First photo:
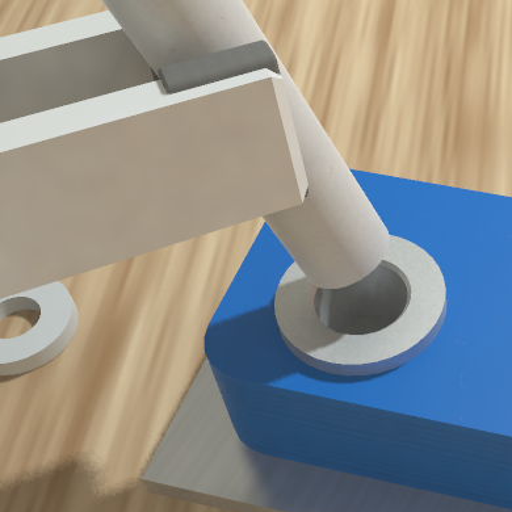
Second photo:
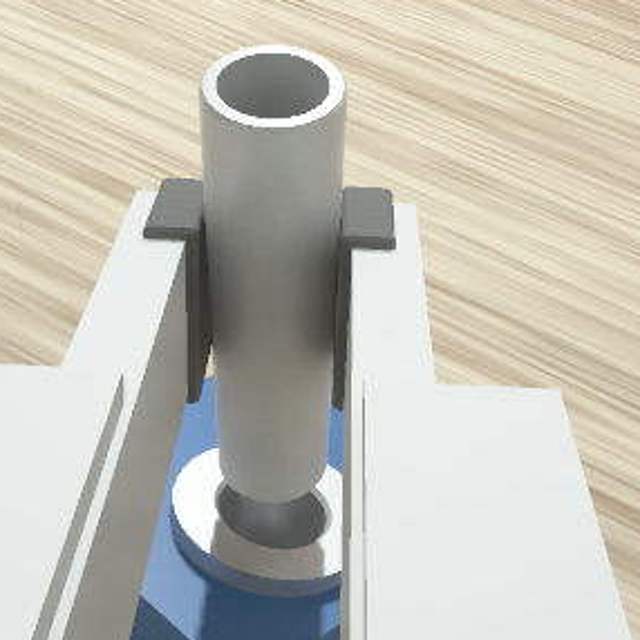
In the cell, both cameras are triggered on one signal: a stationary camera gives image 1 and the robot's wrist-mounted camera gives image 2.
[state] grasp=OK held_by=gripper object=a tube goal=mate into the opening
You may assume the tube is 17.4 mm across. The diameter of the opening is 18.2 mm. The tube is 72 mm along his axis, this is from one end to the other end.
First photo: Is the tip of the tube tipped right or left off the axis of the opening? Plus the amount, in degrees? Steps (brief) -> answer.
Tip at [347, 253]
50 mm back along its center line: [203, 43]
If it were straight, that would be at [304, 35]
The difference has a component of 102.8 px left
At about 6.6 px/mm, that's 102.8 / 6.6 = 15.6 mm
Its upper end leans asin(15.6 / 50) = 18° that way, so its tip points right
Final answer: 18° right
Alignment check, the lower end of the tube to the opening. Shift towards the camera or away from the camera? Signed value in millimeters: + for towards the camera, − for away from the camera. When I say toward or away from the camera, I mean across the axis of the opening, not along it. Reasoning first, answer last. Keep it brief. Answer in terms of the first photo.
The first photo: tip at [347, 253], opening at [360, 295]
The second photo: tip at [273, 456], opening at [273, 506]
Let g be the gap along the axis, d the offset away from the first photo's camera, and s the offset to the right in the first photo
s ≈ -0.9 mm
In the first photo it looks 8.2 mm out along the axis: 0.65 g + 0.76 d = 8.2
In the second photo it looks -2.1 mm across the axis (right is positive): -0.99 d + 0.1 s = -2.1
Solving: g = 10.2 mm, d = 2.0 mm
Final answer: 2.0
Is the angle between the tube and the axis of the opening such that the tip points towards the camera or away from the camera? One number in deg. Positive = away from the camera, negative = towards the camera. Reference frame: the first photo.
-7
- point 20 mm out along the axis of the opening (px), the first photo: [346, 224]
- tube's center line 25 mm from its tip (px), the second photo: [273, 352]
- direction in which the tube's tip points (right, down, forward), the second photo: [-0.04, 0.72, 0.69]
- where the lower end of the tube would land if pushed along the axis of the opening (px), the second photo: [260, 506]
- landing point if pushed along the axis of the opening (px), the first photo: [354, 288]
